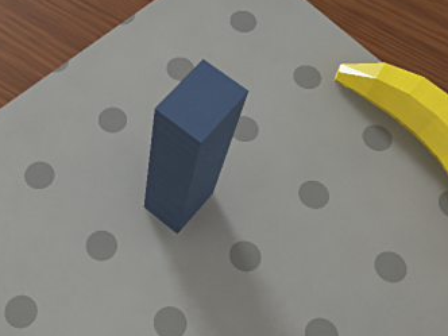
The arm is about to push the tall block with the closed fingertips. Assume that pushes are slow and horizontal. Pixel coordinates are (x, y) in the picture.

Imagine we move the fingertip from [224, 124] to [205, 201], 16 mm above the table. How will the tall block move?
It slides, and turns clockwise by about 30° (seen from above).
